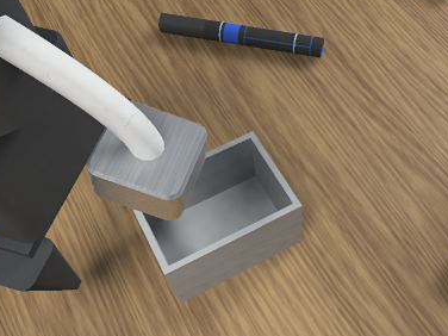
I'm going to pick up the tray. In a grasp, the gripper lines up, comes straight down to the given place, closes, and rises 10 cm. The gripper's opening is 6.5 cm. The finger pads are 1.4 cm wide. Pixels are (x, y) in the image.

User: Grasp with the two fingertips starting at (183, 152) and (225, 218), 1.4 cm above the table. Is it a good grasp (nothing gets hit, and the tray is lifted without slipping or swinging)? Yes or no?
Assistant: Yes
